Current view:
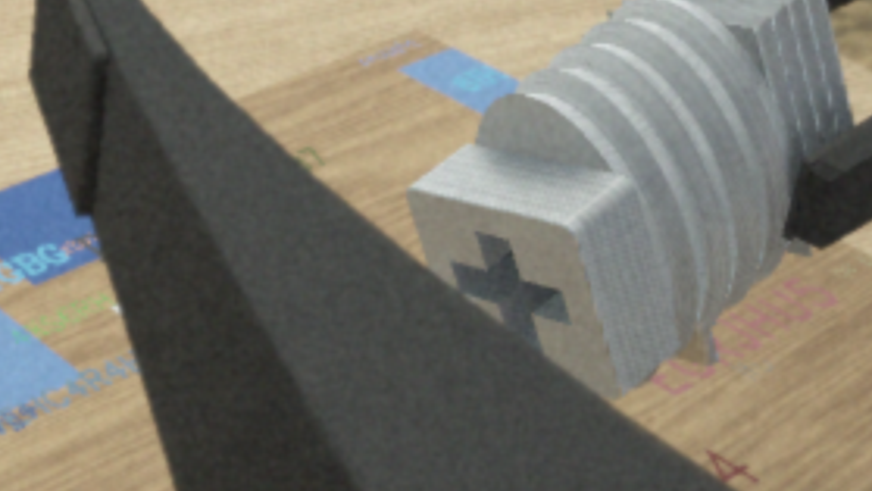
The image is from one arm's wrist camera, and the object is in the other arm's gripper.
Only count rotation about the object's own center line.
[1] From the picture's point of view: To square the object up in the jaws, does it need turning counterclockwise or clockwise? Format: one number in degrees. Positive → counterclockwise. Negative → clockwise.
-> -20

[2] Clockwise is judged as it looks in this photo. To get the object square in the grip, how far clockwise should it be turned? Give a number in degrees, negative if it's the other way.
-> 20
